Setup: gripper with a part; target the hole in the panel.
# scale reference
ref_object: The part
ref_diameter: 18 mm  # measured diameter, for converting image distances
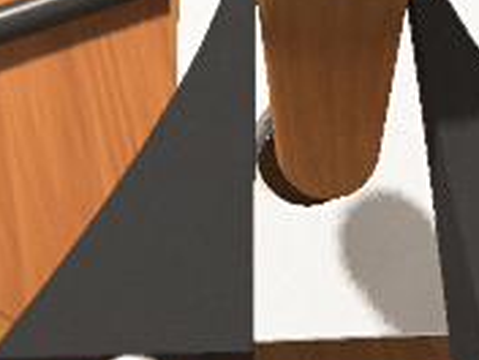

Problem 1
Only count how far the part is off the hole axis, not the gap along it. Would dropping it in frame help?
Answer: No
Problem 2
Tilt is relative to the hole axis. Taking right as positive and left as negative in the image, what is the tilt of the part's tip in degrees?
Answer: 2°
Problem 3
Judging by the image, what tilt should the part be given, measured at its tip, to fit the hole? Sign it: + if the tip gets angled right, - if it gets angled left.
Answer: -2°
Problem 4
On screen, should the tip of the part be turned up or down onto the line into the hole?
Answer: up
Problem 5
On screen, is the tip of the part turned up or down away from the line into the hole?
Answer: down
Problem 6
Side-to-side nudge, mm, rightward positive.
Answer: -2.9 mm
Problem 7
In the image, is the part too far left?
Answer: No
